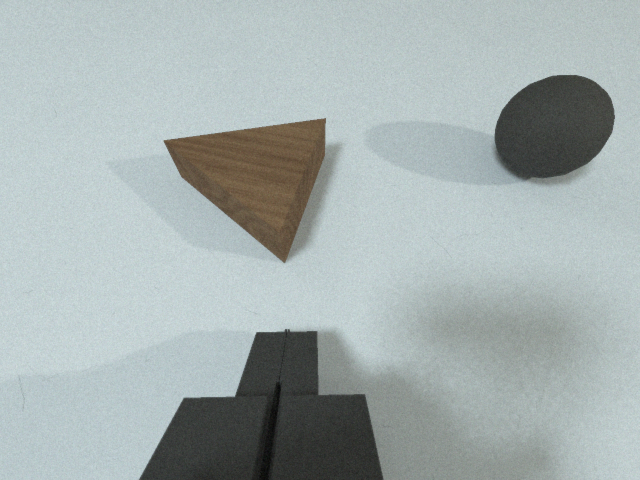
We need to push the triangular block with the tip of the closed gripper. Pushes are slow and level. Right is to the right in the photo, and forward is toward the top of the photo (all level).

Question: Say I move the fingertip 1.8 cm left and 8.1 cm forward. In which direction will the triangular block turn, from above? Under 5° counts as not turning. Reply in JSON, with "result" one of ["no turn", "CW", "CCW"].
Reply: {"result": "CCW"}

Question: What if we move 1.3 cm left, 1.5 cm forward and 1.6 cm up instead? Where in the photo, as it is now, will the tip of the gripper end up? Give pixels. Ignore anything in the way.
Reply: (247, 292)
